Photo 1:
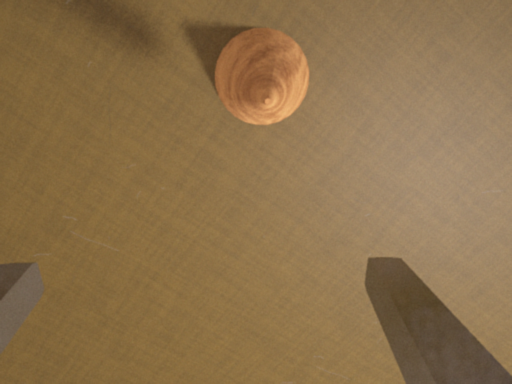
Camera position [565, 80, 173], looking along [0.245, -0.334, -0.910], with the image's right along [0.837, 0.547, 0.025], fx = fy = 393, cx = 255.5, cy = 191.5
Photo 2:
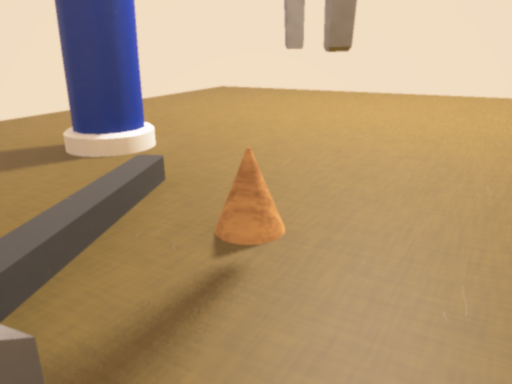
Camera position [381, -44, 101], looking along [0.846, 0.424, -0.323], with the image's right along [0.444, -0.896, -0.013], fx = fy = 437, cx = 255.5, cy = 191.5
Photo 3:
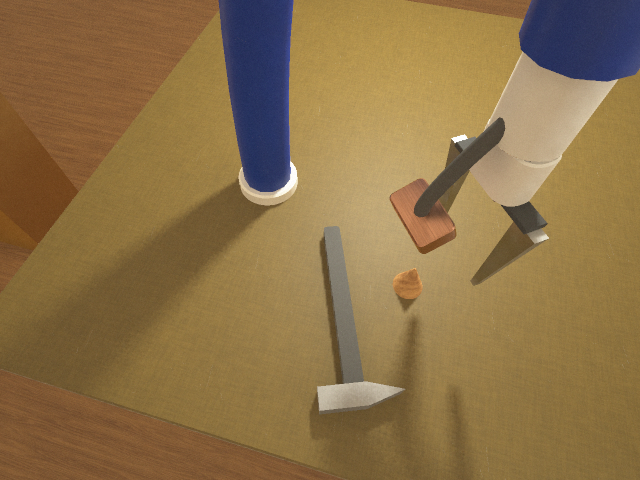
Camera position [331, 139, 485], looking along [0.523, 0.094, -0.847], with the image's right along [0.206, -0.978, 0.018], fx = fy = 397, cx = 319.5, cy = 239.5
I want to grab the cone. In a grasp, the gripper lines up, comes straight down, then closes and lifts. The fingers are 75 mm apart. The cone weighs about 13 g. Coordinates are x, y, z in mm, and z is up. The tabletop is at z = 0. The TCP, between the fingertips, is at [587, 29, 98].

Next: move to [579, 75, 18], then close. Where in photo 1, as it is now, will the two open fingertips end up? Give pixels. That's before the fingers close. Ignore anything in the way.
[167, 48] and [368, 47]

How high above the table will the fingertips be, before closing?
18 mm

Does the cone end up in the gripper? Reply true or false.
false
